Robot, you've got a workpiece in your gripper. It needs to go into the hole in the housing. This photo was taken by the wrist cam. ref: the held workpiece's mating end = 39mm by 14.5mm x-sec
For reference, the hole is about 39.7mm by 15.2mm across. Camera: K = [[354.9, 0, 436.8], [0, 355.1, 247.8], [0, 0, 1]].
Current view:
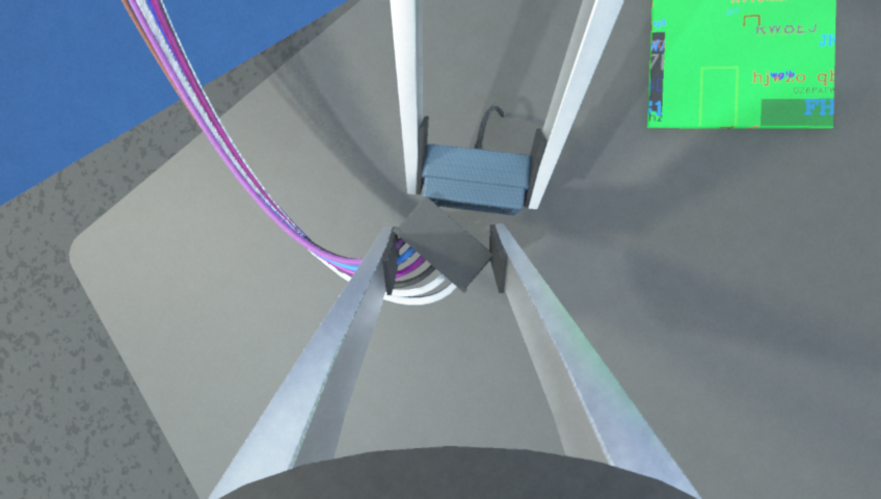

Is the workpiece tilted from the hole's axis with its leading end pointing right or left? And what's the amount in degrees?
Right, 33.9°
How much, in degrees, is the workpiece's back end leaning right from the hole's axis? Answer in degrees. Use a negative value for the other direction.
-33.9
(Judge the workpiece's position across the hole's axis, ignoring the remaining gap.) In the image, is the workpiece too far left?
Yes
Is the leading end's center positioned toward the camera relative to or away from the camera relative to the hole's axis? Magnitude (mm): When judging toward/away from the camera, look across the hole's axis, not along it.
Can't tell exactly from this view: somewhere between 14.0 mm toward and 2.0 mm toward. I'd look again from closer, or from another side.
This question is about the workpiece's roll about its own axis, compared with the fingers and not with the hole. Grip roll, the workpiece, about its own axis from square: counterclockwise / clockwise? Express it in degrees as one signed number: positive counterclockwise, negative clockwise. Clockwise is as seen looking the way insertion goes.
0.8
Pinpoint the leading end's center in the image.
[459, 226]
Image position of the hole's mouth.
[470, 207]
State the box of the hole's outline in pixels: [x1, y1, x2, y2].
[428, 198, 516, 214]
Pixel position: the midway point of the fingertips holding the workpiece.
[443, 241]
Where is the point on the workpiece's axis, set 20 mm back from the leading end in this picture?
[429, 260]
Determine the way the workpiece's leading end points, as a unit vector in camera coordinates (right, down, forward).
[0.66, -0.75, 0.01]
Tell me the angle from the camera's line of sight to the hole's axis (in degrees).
79.9°
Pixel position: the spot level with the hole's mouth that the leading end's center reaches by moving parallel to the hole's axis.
[462, 202]
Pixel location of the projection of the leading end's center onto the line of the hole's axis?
[468, 230]
